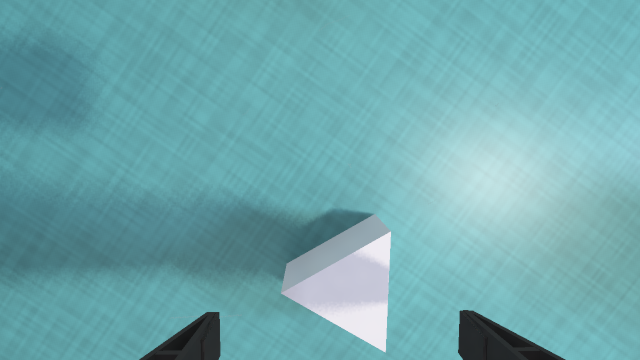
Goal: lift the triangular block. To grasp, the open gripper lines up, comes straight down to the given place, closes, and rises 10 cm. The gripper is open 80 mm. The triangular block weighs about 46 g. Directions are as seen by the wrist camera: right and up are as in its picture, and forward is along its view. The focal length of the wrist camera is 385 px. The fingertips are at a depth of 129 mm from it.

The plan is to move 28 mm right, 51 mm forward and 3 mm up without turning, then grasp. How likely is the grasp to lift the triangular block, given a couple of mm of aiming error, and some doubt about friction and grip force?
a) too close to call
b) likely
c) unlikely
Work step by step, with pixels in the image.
Open fingertips: (309, 282) and (479, 281)
Their height above the table: 27 mm
Way in: a finger hits the triangular block at (307, 308).
Answer: c

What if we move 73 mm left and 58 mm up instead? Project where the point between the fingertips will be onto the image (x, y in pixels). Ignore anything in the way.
(122, 159)

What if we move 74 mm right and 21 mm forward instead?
(526, 311)

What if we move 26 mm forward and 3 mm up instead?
(336, 299)

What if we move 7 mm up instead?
(340, 312)
